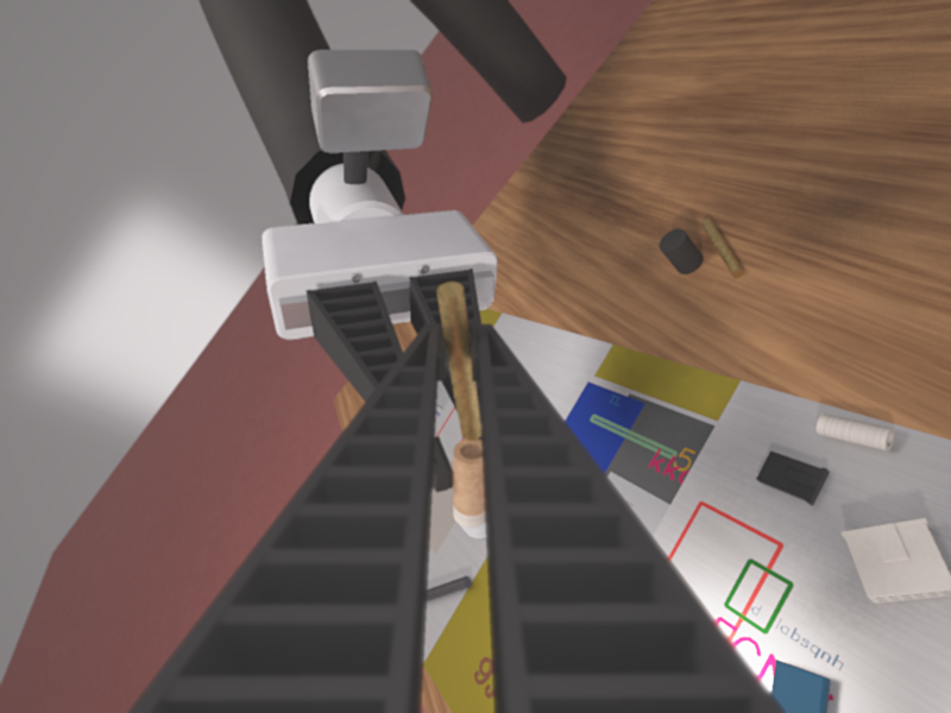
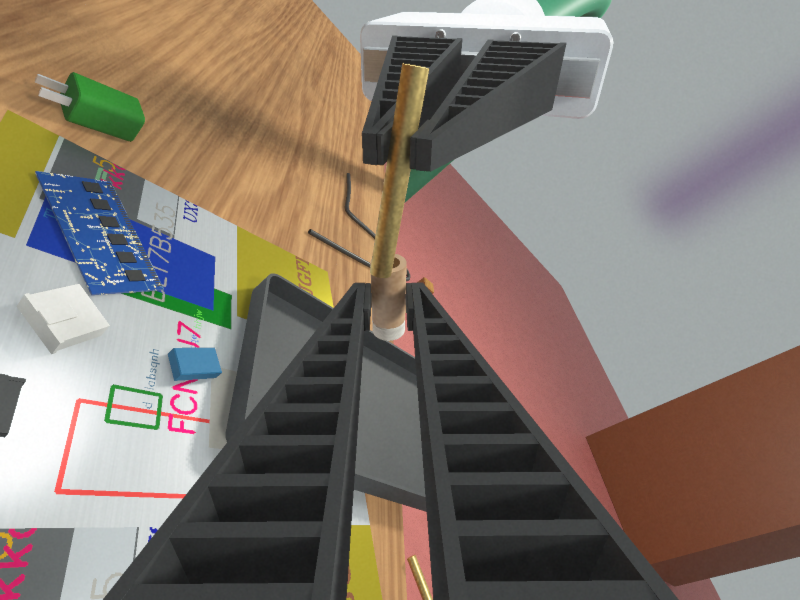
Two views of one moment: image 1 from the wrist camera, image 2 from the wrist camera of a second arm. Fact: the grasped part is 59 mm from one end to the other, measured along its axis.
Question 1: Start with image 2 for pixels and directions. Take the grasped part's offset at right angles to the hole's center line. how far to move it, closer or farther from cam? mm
farther, 7.7 mm

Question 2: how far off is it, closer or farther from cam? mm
closer, 7.7 mm

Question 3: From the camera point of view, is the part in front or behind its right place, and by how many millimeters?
In front, 7.7 mm

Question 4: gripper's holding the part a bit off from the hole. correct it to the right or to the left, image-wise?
to the right

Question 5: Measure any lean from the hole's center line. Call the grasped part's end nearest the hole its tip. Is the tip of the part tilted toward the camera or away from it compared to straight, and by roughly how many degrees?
Toward the camera, 8°

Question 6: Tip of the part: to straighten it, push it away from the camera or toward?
Away

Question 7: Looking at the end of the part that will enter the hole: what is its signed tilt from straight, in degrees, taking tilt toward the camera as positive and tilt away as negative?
8°

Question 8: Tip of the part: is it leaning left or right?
Left.
